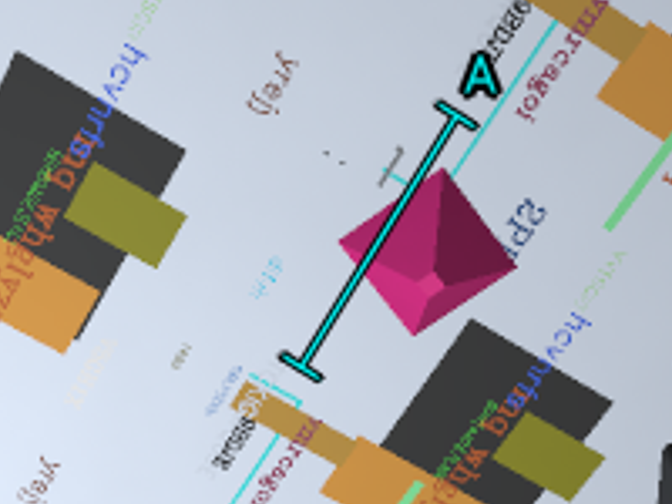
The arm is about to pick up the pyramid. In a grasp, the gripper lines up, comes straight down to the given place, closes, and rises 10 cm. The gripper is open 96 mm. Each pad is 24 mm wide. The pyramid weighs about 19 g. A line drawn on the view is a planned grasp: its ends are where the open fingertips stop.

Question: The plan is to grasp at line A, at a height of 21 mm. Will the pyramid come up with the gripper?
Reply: No.
